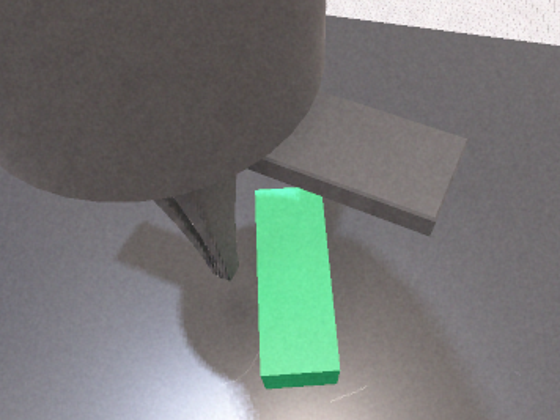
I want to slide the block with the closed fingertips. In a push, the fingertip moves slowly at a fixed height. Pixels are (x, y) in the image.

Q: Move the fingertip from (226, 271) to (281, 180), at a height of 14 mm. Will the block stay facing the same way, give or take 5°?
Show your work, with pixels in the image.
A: In the image, it goes mostly up.
The center of mass is at (294, 283). Projected to the push's height, it's at (294, 278).
The push's line passes left of the center of mass.
Pushing up, left of the center of mass, turns it clockwise.
Answer: No.
